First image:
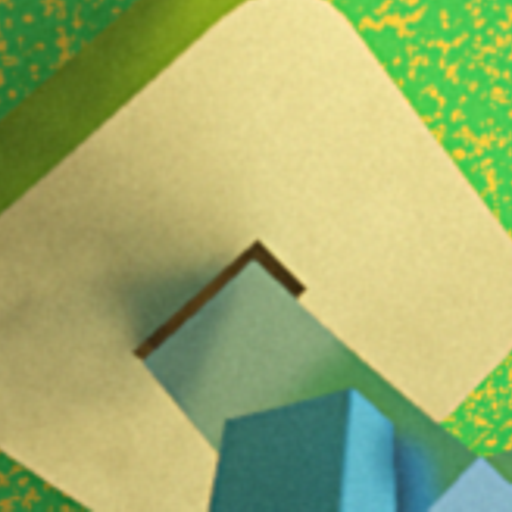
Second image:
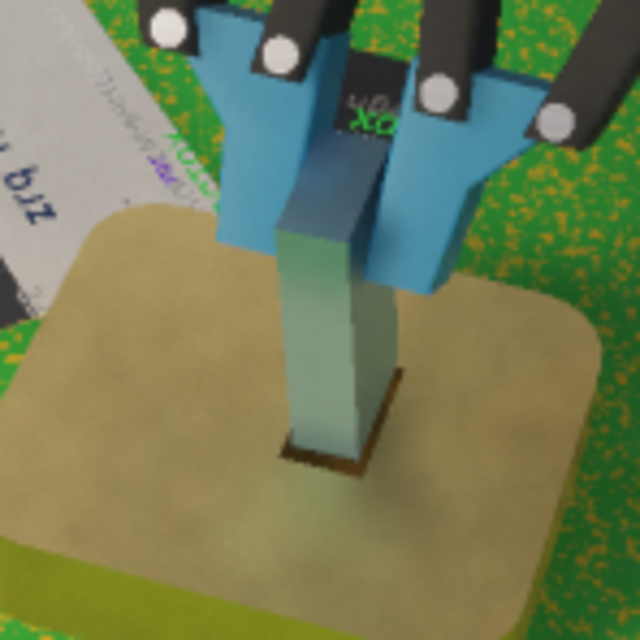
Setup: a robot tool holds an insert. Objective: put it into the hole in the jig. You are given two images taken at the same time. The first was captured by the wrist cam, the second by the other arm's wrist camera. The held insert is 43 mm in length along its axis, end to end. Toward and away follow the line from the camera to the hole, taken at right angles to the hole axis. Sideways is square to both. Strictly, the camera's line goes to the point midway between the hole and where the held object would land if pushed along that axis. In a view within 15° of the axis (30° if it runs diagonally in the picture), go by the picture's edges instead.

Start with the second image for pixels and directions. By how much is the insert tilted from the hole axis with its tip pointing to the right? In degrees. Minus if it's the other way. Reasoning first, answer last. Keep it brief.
Tip at [346, 402]
30 mm back along its center line: [337, 253]
If it were straight, that would be at [357, 252]
The difference has a component of 19.7 px to the left
At about 7.59 px/mm, that's 19.7 / 7.59 = 2.6 mm
Its back end leans asin(2.6 / 30) = 5° that way, so its tip points to the right
So: 5
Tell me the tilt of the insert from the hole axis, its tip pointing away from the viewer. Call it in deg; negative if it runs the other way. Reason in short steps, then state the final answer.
Tip at [346, 402]
30 mm back along its center line: [337, 253]
If it were straight, that would be at [357, 252]
The difference has a component of 1.9 px toward the viewer
At about 5.42 px/mm, that's 1.9 / 5.42 = 0.4 mm
Its back end leans asin(0.4 / 30) = 1° that way, so its tip points away from the viewer
So: 1
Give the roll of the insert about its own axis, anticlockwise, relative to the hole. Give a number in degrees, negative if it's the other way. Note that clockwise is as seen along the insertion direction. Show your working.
Across its tip, its midline runs from [313, 395] to [378, 409]
Matched to the hole, that would run from [313, 396] to [378, 409]
So it's rolled about 1° clockwise
So: -1
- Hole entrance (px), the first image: [222, 321]
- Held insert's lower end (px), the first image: [218, 330]
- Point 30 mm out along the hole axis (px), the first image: [343, 456]
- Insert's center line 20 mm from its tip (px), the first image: [305, 420]
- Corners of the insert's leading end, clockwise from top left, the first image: [141, 362], [253, 259], [290, 297], [184, 396]
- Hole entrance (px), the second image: [342, 412]
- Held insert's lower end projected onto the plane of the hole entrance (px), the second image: [345, 406]
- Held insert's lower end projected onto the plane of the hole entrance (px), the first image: [215, 326]
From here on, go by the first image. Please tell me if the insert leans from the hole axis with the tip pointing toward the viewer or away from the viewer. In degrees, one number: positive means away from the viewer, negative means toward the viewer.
-4
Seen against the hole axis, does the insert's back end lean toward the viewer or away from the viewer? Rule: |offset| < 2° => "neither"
Away
